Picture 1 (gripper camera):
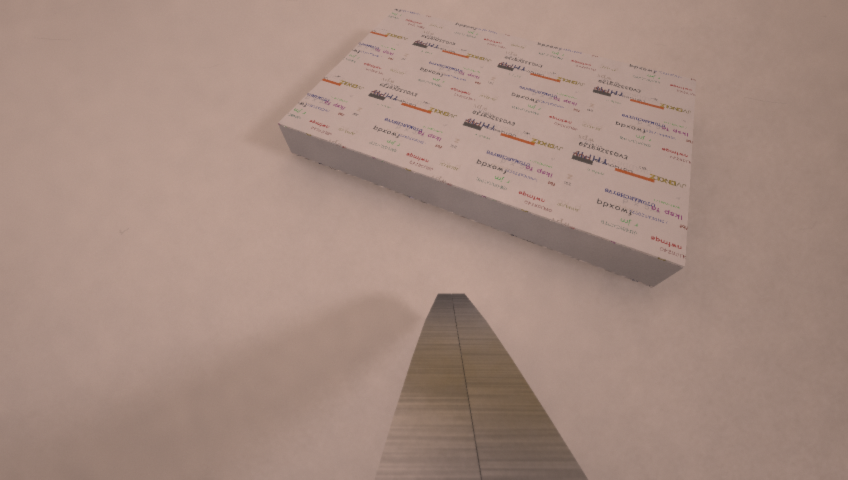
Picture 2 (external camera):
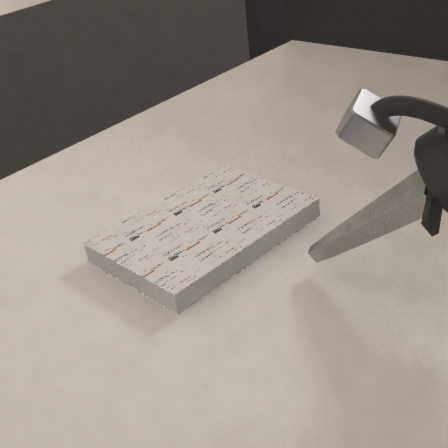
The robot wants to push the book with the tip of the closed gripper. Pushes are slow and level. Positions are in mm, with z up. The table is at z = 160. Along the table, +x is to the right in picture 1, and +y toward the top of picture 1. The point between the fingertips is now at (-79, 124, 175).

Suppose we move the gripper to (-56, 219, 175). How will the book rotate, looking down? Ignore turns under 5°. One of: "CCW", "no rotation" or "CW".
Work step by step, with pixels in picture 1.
The push goes from (450, 305) to (488, 129).
In picture 1, it goes mostly up.
The center of mass is at (494, 116). Projected to the push's height, it's at (496, 108).
The push's line passes through the center of mass.
Pushing up, through the center of mass, slides it with almost no turn.
Answer: no rotation
